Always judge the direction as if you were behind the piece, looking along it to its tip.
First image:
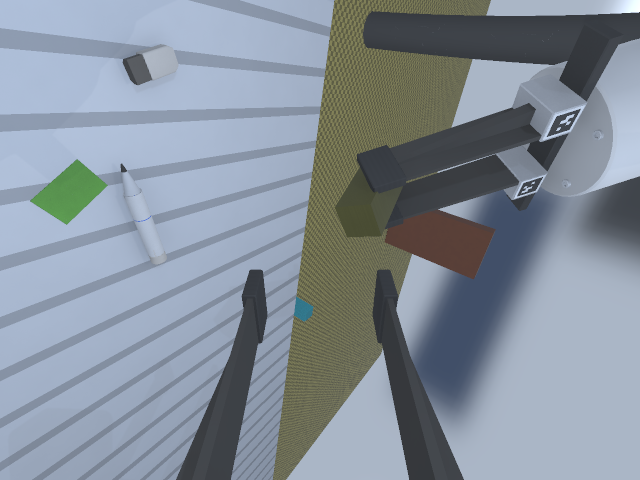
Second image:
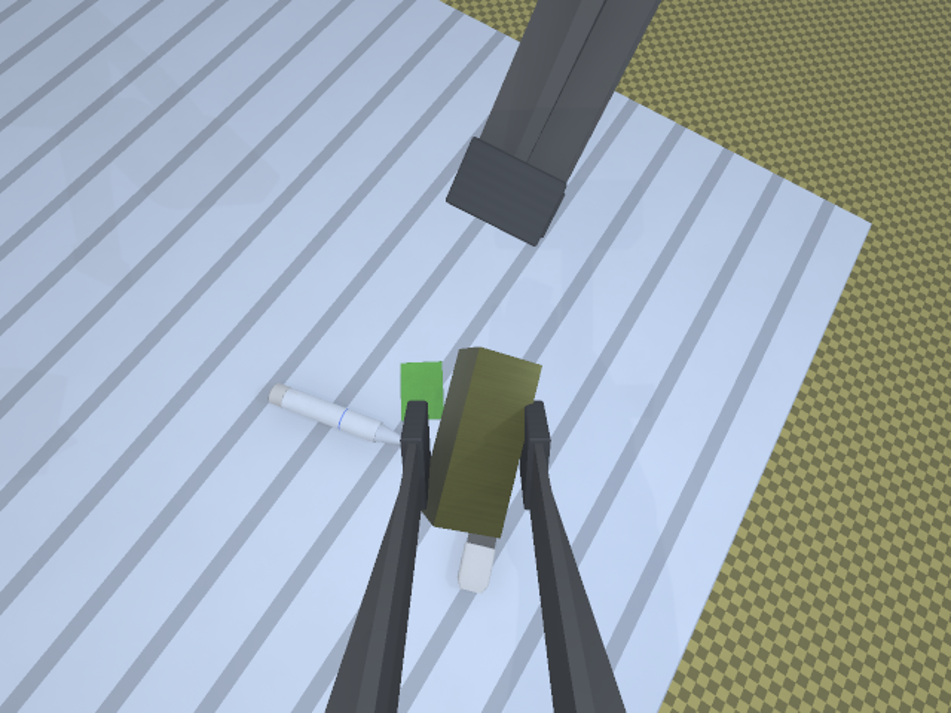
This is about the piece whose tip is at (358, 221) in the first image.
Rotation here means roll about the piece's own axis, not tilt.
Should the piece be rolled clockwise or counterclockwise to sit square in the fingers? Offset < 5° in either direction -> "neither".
Counterclockwise
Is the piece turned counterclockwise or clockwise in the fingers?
Clockwise
